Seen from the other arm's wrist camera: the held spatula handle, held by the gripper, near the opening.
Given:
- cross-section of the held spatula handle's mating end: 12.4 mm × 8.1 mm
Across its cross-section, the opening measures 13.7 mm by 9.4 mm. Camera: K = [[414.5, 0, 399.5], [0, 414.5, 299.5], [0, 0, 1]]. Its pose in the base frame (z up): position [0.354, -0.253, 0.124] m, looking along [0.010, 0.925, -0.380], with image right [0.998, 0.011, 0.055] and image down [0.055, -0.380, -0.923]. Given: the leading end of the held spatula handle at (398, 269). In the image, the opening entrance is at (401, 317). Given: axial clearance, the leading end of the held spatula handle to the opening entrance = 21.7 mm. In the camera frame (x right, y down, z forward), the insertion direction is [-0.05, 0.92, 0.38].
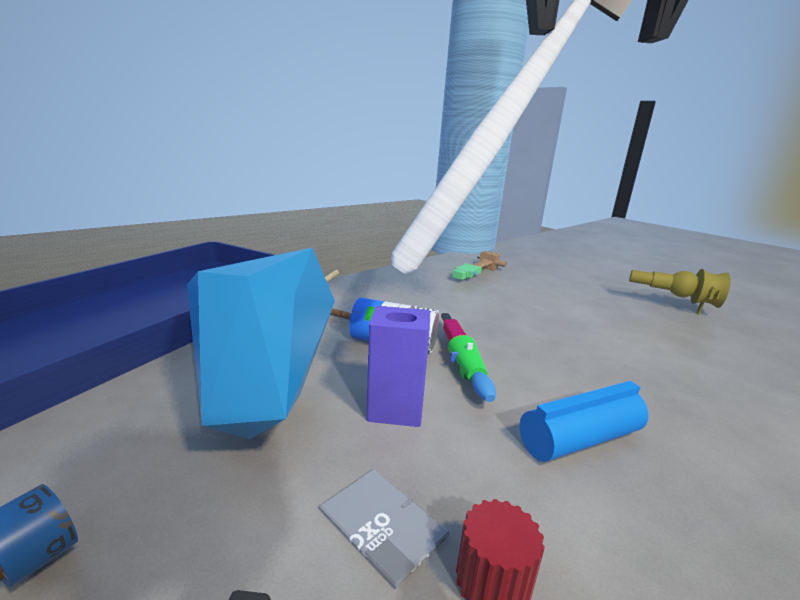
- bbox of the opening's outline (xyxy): [385, 312, 416, 322]
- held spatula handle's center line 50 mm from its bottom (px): (470, 164)
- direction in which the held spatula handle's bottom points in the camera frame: [-0.57, 0.81, 0.13]
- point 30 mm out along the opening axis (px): (405, 249)
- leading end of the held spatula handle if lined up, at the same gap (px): (404, 269)
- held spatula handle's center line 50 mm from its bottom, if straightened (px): (406, 138)
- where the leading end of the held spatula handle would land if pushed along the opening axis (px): (396, 317)

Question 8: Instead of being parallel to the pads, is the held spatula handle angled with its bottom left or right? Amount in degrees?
left, 32 degrees

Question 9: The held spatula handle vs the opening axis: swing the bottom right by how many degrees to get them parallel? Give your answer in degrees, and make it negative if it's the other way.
31

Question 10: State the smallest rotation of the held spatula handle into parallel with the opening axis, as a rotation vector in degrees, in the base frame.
[12, -32, 0]

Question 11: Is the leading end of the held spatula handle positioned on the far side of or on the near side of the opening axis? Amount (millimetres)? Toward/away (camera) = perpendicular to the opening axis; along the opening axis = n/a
near side, 0.4 mm

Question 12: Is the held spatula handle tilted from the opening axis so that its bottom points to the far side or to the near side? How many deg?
near side, 14 degrees

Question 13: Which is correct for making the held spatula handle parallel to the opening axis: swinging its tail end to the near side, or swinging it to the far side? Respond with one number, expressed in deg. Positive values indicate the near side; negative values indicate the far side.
14

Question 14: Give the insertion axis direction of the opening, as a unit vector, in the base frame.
[0.00, 0.00, -1.00]

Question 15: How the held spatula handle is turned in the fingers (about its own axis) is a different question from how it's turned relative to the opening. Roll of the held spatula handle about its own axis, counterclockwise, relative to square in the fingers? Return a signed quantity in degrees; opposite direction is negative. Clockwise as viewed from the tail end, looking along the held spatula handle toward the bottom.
-10

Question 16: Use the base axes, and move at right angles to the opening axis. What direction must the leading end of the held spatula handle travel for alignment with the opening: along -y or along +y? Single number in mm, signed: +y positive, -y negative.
0.4
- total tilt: 34 degrees
